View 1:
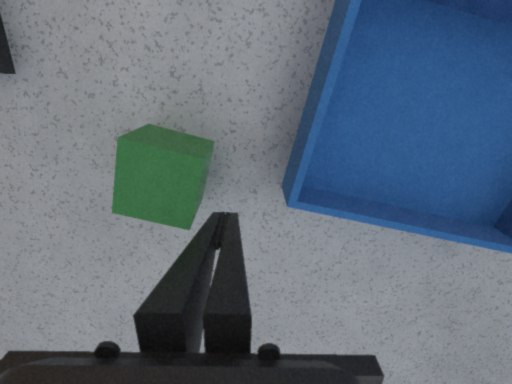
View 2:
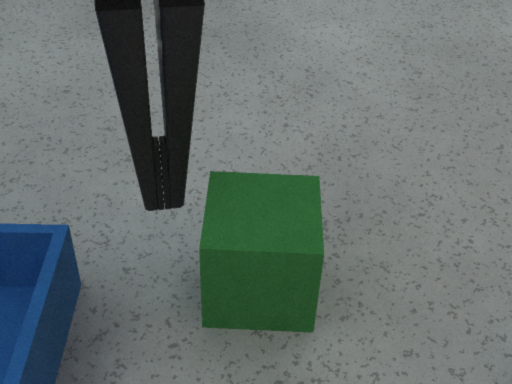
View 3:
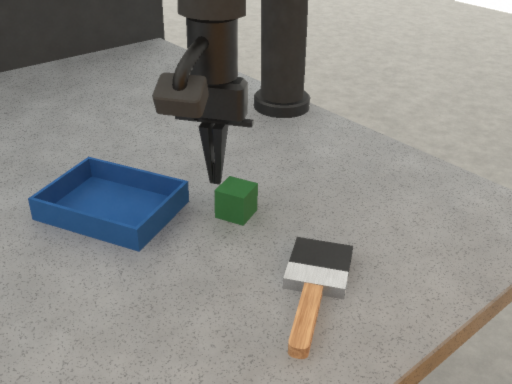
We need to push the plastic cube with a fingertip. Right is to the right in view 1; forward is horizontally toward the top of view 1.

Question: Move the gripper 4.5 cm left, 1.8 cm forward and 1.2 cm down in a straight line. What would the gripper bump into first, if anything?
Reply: The plastic cube
